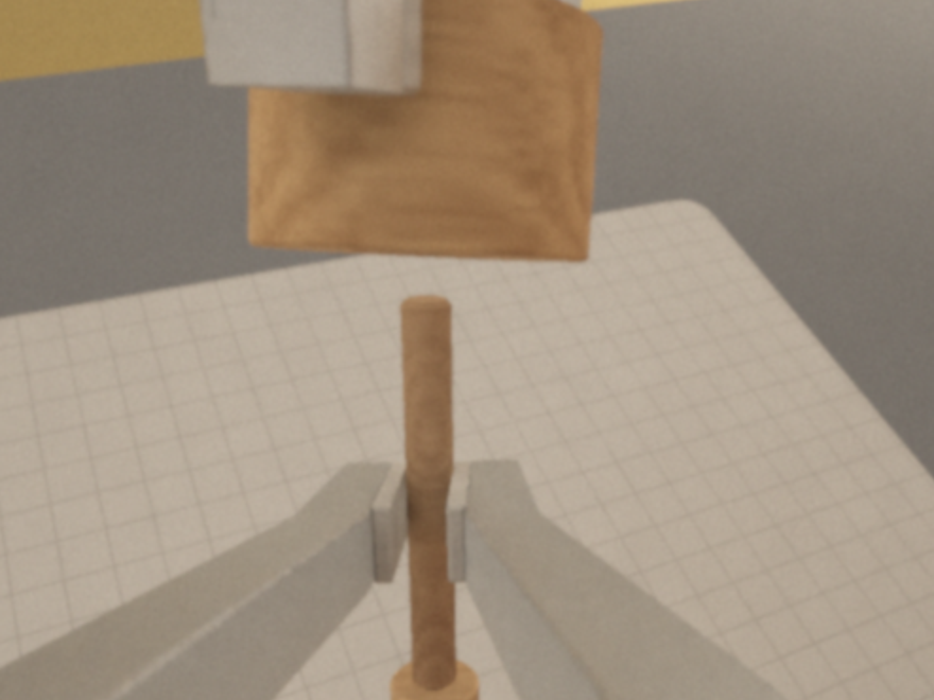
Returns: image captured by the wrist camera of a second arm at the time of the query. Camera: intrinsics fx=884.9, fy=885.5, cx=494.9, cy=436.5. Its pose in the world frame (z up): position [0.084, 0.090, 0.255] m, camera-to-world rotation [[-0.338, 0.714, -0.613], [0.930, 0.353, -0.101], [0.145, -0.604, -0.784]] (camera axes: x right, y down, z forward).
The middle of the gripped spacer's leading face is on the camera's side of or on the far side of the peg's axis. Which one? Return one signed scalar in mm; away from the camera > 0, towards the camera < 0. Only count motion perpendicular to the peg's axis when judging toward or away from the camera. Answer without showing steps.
-42.2

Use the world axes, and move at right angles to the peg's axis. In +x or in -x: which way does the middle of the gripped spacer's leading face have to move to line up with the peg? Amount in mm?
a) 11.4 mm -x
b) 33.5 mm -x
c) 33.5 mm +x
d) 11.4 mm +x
b

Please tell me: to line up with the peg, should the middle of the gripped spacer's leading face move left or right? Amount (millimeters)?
0.3 mm right

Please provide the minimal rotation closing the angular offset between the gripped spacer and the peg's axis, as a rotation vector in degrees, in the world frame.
[-1, 9, 3]

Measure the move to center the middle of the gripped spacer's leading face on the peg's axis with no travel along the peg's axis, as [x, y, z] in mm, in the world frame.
[-33.5, -11.9, -22.7]

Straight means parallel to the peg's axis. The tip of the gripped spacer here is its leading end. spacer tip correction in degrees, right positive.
3

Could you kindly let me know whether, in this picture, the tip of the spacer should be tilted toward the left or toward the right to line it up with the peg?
The tip should be tilted toward the right.

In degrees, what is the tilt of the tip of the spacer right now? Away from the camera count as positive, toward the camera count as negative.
-9°

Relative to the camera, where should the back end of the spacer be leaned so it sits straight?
Toward the camera

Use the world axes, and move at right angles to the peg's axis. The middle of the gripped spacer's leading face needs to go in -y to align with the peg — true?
yes

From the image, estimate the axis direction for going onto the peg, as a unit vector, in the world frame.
[0.46, 0.29, -0.84]

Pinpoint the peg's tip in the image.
(425, 298)

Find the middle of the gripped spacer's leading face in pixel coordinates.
(421, 254)

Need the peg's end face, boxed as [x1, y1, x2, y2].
[405, 295, 446, 303]

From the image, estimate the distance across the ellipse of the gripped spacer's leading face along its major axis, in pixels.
338

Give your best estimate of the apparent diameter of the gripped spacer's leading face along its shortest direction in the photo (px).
7

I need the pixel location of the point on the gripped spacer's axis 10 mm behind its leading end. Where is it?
(425, 137)

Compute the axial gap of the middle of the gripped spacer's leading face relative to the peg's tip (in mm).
12.3

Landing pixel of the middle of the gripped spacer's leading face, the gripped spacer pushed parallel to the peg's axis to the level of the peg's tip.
(425, 386)

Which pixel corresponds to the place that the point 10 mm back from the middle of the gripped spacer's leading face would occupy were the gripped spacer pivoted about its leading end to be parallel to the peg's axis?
(419, 135)

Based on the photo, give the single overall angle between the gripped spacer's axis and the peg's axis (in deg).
10
